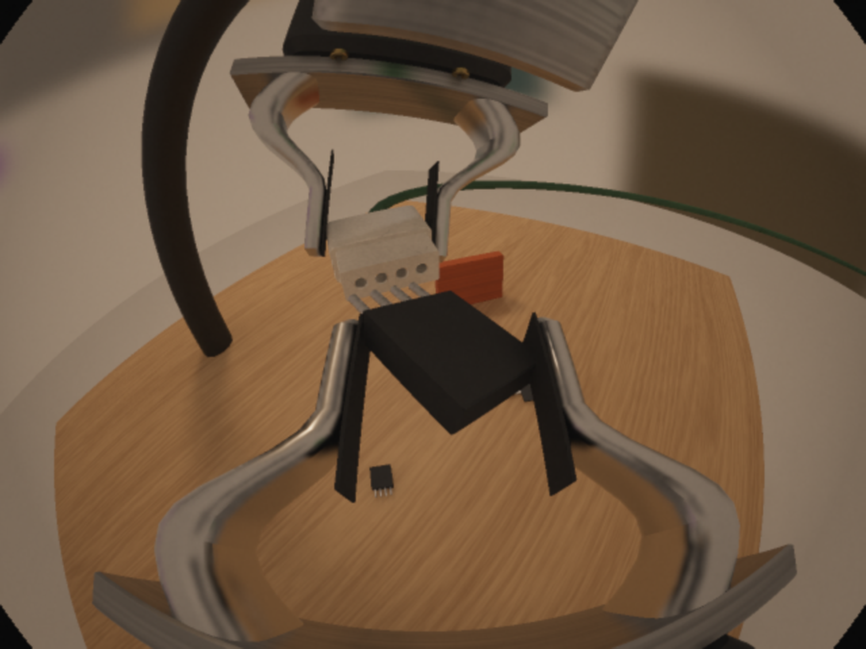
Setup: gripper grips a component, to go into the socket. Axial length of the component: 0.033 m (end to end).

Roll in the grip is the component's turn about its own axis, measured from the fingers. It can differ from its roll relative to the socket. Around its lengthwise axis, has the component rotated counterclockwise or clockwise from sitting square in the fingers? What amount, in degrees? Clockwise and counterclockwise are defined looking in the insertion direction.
clockwise, 17°
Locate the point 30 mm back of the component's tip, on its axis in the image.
(489, 382)
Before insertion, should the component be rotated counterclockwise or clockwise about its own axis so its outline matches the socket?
counterclockwise
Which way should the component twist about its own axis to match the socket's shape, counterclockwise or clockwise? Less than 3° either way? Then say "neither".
counterclockwise
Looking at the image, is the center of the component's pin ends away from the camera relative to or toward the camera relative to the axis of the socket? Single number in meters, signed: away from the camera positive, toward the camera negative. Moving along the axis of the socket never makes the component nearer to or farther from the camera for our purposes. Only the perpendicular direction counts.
-0.004
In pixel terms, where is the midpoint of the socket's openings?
(391, 276)
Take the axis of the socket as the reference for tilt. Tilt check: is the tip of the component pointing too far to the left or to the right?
left
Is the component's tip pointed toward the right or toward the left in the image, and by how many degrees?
Toward the left, 20°
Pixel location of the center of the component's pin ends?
(384, 291)
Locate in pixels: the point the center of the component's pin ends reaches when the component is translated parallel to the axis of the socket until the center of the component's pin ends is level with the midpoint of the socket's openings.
(374, 266)
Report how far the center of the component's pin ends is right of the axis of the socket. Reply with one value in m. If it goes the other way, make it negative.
-0.003
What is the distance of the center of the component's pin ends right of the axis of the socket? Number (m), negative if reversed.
-0.003
